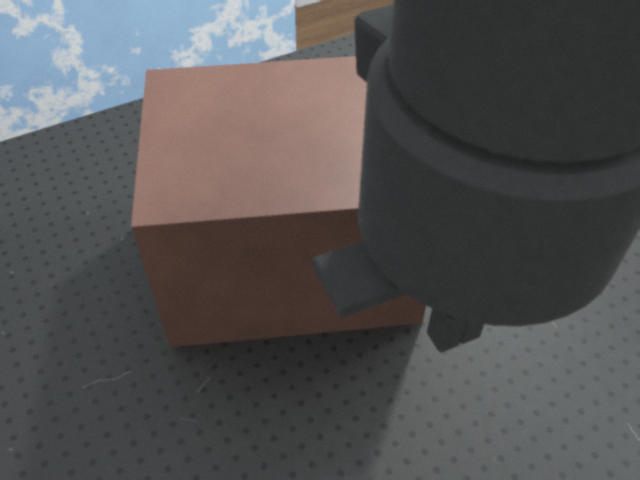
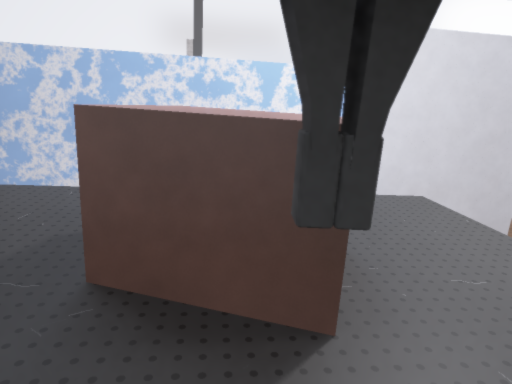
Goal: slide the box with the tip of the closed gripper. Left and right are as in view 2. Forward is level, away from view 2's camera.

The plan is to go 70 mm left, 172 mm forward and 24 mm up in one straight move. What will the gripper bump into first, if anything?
The box
